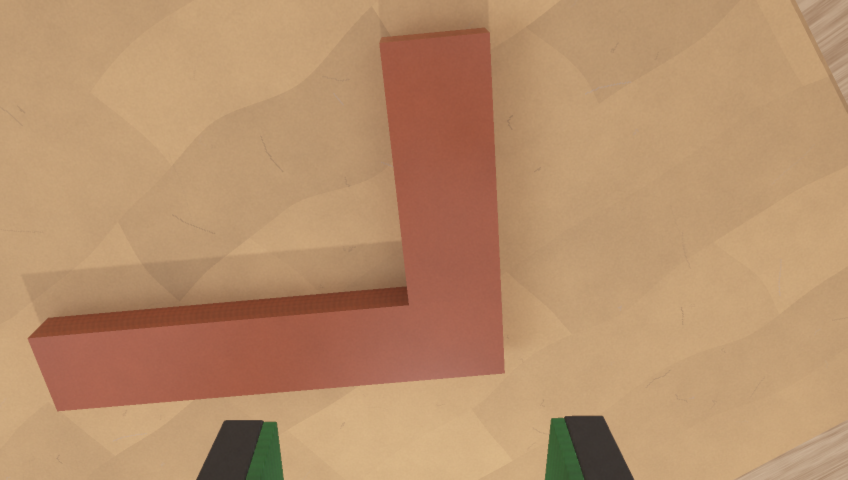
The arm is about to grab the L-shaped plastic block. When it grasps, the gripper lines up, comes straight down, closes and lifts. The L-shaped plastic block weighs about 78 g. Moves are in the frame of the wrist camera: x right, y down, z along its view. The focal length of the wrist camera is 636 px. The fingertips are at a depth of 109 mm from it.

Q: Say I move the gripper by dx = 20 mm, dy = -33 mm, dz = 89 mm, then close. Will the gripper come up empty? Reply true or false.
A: true

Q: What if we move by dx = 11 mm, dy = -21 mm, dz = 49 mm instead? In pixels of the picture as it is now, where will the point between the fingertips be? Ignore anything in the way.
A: (463, 311)

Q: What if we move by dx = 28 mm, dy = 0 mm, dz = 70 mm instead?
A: (517, 377)
